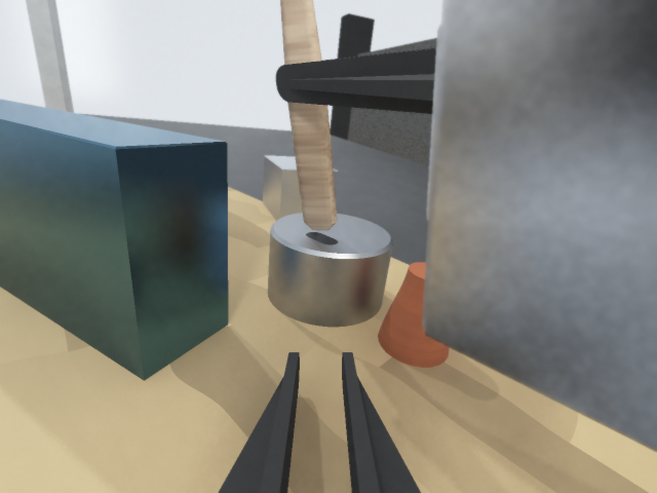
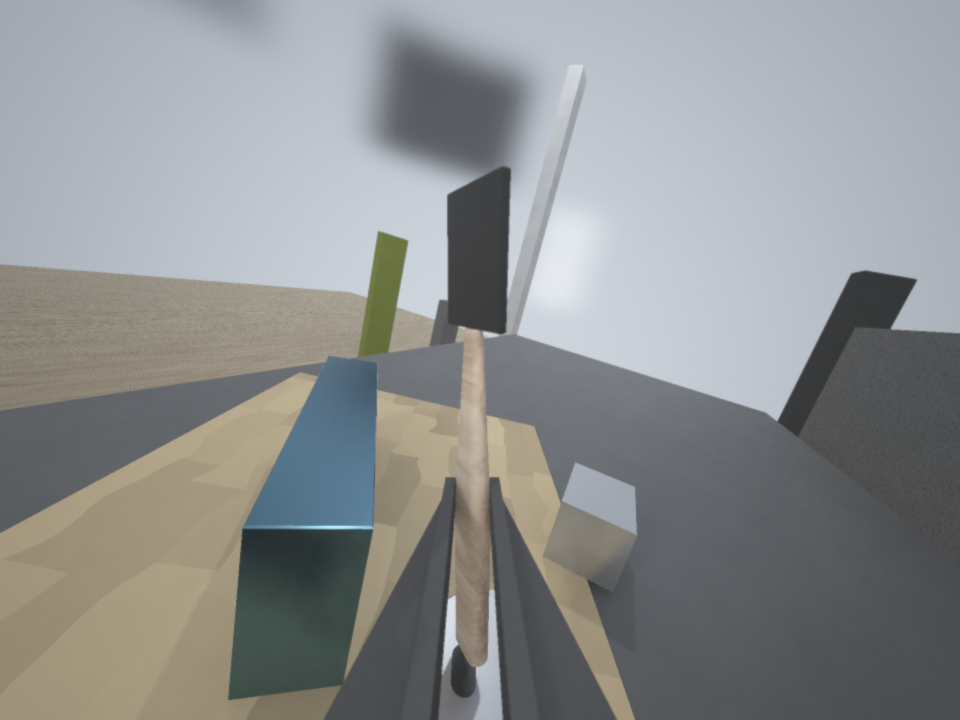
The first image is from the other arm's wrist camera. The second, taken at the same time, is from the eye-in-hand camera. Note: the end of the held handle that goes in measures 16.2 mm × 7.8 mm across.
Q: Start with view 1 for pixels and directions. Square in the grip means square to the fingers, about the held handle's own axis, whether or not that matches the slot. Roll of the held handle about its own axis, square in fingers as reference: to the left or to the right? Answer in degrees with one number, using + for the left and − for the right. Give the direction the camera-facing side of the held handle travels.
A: -30
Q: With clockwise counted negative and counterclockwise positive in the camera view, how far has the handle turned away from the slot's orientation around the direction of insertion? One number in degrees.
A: +29°
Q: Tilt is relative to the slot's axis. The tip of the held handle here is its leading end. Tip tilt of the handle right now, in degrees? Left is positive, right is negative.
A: -11°
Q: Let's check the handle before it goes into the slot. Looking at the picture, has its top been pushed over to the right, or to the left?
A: Left
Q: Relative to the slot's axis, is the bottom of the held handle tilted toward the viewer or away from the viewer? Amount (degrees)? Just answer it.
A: Away, 8 deg
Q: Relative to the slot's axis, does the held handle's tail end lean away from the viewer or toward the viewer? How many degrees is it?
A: Toward, 8 deg
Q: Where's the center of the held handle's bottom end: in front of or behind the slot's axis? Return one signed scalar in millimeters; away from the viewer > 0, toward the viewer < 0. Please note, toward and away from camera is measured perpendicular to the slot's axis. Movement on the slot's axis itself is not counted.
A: +3.3
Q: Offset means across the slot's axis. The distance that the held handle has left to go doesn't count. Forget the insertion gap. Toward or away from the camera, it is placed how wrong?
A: Too far away from the camera
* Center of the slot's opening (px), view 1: (321, 238)
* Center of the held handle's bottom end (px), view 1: (321, 228)
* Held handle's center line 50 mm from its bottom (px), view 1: (309, 119)
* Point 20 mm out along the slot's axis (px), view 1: (326, 197)
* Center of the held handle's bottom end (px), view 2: (471, 653)
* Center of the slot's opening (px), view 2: (463, 669)
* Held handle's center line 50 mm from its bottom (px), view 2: (472, 535)
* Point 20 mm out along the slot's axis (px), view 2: (476, 627)
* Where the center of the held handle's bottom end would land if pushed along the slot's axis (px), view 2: (468, 661)
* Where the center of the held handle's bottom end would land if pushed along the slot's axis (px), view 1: (320, 235)
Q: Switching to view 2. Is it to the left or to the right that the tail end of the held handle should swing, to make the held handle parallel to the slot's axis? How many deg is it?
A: Right, 13 deg
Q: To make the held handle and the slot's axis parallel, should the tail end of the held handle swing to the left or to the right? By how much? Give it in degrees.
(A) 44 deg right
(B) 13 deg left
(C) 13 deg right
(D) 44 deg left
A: C
